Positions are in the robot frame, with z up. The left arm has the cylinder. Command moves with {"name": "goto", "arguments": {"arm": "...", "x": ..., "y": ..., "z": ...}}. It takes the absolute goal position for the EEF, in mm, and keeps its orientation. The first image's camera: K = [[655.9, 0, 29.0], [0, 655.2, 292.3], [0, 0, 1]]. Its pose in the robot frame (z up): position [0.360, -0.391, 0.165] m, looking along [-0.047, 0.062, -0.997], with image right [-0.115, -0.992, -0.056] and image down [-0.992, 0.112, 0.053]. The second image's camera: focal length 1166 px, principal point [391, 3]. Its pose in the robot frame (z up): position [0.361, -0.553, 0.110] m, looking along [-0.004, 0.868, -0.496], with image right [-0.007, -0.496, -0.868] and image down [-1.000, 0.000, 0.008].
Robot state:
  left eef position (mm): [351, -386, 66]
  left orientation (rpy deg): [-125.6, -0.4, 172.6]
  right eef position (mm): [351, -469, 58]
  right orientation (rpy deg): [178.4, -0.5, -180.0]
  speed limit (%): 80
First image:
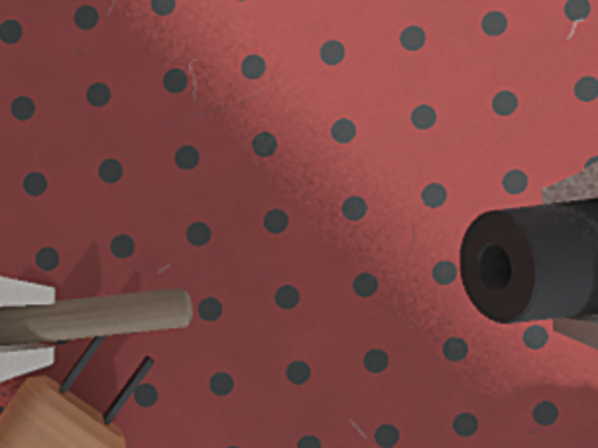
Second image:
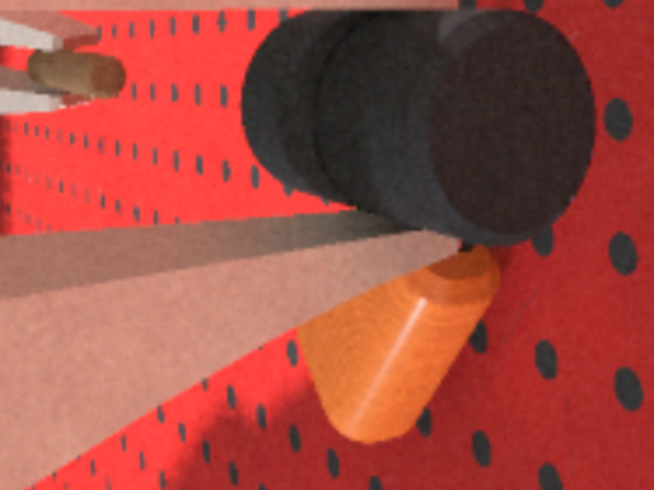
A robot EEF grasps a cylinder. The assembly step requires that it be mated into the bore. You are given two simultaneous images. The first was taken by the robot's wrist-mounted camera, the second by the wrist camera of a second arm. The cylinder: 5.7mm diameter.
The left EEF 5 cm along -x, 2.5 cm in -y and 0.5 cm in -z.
{"name": "goto", "arguments": {"arm": "left", "x": 301, "y": -411, "z": 61}}

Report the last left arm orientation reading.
[-125.6, -0.4, 172.6]
